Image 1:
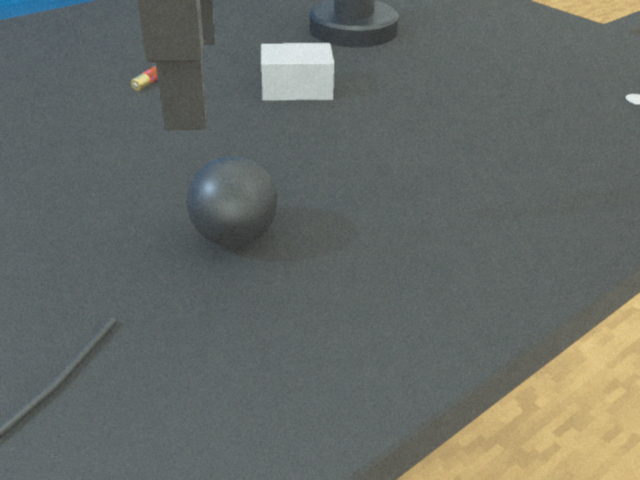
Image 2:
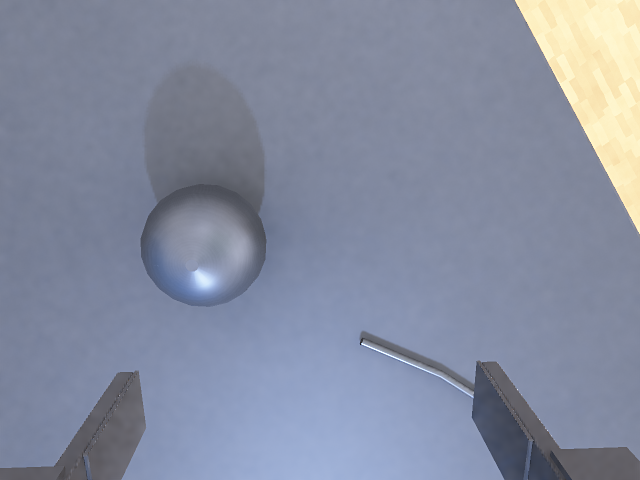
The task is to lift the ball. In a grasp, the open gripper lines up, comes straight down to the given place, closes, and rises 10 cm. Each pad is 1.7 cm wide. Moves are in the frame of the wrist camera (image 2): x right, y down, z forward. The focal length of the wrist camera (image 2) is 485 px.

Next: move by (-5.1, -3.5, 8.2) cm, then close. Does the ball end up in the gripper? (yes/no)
yes

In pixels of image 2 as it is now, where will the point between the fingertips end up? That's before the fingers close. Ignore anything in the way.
(194, 250)

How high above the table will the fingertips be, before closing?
3.3 cm

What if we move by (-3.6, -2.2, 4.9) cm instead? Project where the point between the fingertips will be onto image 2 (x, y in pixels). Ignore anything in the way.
(212, 290)

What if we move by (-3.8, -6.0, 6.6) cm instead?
(216, 188)

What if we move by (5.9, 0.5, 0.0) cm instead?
(538, 413)

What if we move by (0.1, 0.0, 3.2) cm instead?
(315, 362)

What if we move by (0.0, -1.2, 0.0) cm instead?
(309, 348)

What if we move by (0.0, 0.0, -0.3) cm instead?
(309, 398)

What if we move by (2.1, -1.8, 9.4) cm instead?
(359, 288)
